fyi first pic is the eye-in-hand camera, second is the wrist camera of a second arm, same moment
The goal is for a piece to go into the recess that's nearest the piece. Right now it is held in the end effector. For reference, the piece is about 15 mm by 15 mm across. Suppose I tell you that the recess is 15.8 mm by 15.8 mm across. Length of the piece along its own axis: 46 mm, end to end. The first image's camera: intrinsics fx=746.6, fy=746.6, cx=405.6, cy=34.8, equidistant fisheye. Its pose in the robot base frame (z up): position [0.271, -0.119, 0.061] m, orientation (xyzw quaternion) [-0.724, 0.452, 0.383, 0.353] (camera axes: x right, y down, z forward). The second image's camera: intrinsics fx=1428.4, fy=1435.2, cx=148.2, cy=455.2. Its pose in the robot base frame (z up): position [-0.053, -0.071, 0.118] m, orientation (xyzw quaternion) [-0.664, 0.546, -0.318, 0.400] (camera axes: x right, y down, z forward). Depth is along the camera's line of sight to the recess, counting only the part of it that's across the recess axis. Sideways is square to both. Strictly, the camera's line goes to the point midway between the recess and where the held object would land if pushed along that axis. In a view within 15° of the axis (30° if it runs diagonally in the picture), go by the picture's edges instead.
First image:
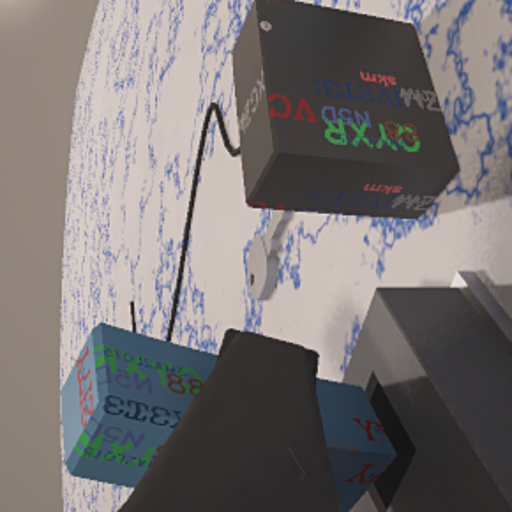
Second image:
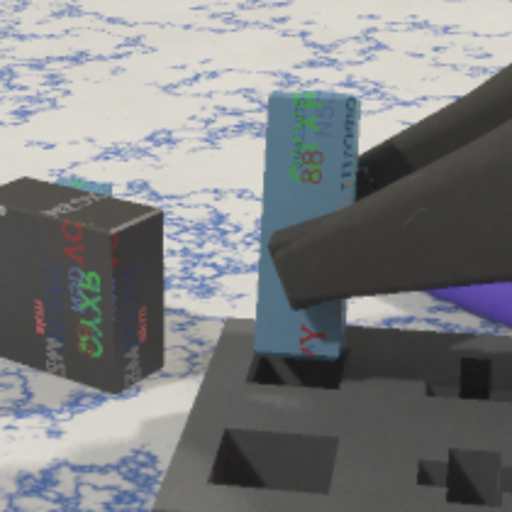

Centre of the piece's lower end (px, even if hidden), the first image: [358, 451]
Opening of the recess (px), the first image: [377, 445]
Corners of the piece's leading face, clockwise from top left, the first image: [365, 395], [396, 455], [352, 506], [325, 447]
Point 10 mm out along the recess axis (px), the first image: [318, 450]
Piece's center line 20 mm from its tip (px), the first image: [247, 434]
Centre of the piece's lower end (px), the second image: [299, 353]
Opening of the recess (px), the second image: [299, 365]
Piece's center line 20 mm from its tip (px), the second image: [306, 241]
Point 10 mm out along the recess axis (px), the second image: [301, 315]
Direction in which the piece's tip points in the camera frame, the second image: [-0.04, 0.97, 0.22]
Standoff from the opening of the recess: 3.0 mm
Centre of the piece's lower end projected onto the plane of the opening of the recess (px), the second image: [299, 367]
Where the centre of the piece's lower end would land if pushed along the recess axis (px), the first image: [375, 449]
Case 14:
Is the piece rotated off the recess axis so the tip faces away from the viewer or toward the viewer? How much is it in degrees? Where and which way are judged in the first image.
Away, 12.6 degrees
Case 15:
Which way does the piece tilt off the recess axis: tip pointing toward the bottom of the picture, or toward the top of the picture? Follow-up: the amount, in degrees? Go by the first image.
Down, 10.1 degrees
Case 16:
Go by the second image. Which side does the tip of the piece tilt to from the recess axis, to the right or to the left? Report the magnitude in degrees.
Left, 1.4 degrees
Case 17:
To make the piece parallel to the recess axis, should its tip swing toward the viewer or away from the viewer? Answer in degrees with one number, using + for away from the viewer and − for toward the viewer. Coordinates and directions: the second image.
16.0
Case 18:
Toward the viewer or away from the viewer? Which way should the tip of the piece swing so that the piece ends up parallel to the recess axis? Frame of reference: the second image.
Away
